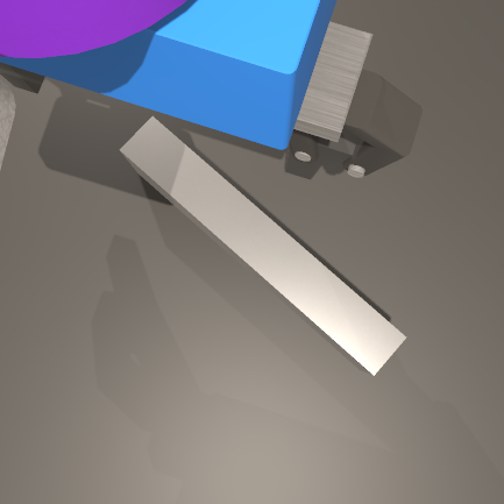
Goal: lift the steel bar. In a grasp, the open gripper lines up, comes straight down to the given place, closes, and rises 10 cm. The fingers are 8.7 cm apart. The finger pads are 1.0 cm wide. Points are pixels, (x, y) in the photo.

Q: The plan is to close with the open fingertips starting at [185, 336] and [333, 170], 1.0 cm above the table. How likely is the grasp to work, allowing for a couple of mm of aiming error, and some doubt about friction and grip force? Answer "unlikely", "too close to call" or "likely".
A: likely
